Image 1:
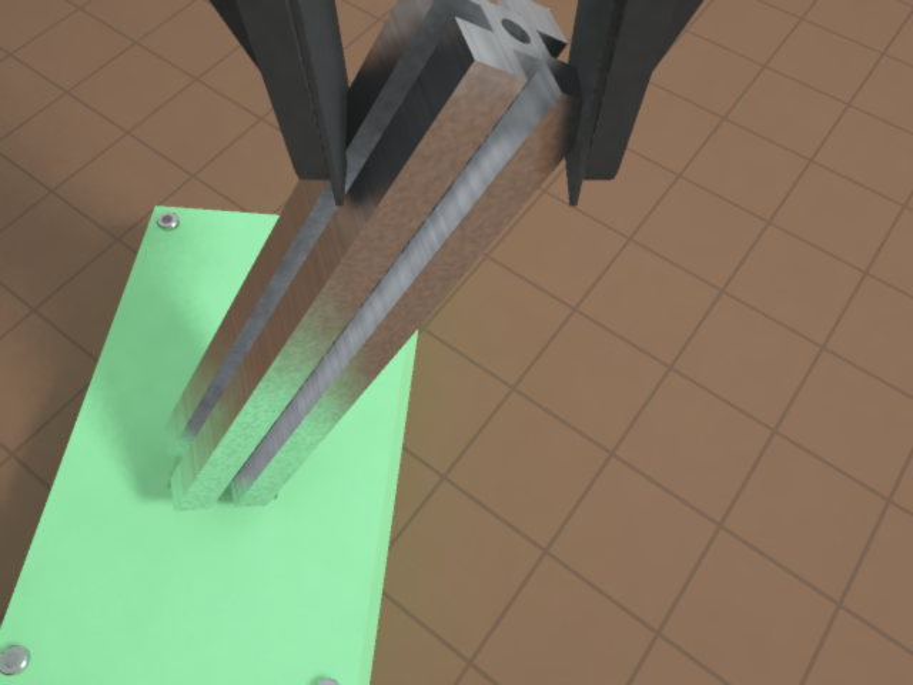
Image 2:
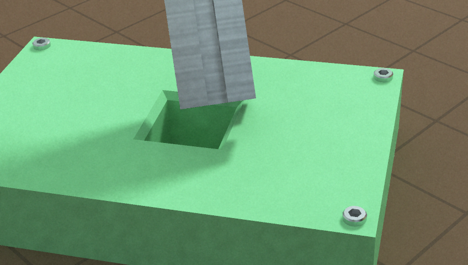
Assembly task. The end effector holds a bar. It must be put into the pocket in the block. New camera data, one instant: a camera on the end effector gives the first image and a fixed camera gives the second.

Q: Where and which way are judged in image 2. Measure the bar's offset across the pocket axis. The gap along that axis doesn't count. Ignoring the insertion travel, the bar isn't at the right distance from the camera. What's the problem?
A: It's too close to the camera.
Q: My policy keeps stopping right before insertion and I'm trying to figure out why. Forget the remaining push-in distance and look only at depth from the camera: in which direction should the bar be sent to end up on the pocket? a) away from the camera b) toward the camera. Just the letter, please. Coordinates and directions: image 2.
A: a
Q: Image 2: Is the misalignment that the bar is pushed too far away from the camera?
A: No
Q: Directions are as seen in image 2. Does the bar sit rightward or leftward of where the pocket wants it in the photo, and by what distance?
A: Rightward, 7 mm
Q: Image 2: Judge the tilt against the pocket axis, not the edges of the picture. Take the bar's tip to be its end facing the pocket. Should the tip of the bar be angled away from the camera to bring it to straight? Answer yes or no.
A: yes
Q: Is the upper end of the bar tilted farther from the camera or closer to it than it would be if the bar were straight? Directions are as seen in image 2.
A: farther
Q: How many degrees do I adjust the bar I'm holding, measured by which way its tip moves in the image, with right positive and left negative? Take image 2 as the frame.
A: -3.6°
